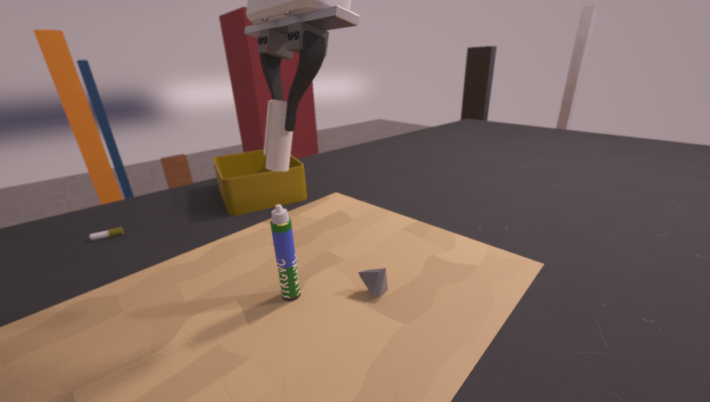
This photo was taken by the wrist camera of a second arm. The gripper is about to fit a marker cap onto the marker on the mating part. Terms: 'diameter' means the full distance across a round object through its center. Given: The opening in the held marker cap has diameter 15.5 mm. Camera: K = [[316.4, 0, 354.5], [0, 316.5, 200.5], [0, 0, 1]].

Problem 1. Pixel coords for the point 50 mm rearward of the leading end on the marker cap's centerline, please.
(283, 107)
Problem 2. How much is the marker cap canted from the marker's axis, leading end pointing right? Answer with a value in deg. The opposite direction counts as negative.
-13
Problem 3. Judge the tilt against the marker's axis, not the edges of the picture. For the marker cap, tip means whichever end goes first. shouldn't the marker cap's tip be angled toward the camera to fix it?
no
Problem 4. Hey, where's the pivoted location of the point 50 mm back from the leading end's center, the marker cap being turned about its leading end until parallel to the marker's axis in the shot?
(268, 107)
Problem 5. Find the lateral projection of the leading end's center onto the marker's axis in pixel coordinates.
(273, 170)
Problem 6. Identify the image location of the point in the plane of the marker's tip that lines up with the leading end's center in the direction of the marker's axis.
(281, 203)
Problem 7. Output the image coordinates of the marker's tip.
(278, 205)
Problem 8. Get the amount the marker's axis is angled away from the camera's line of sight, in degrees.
67°
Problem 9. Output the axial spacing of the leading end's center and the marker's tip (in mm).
31.3 mm
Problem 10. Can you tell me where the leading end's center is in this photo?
(277, 169)
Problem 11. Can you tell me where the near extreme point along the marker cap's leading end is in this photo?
(277, 171)
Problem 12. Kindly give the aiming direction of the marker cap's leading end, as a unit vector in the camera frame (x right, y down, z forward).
[-0.16, 0.96, 0.24]
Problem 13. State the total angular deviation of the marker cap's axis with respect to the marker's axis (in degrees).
14°
